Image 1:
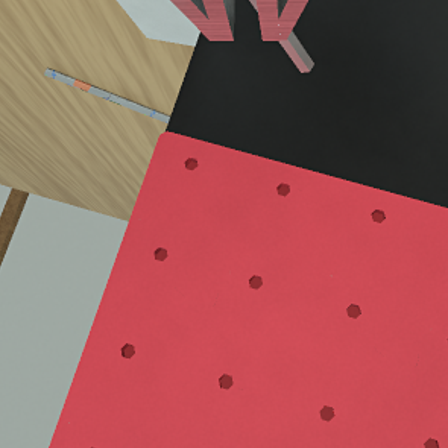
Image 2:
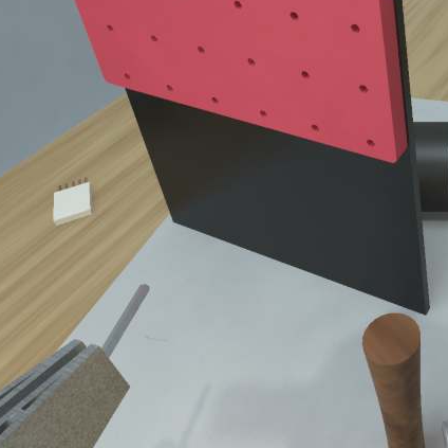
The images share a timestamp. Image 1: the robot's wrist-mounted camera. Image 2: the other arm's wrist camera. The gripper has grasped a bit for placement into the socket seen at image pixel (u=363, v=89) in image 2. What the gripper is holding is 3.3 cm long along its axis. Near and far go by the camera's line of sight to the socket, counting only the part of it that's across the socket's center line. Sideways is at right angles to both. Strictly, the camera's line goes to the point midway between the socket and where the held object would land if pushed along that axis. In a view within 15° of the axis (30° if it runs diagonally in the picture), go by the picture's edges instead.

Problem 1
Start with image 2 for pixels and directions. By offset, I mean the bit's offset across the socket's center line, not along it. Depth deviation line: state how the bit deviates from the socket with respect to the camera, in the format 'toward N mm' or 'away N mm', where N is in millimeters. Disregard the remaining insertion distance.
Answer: away 42.6 mm
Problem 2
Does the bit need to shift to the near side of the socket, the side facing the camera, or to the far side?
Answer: near
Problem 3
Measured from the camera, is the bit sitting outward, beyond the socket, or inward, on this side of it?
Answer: Outward
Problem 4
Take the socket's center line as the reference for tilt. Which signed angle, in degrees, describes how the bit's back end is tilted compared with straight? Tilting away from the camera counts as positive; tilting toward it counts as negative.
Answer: -13°
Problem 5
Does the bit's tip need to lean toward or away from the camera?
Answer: It needs to lean toward the camera.
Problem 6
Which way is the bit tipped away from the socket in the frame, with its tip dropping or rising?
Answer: rising
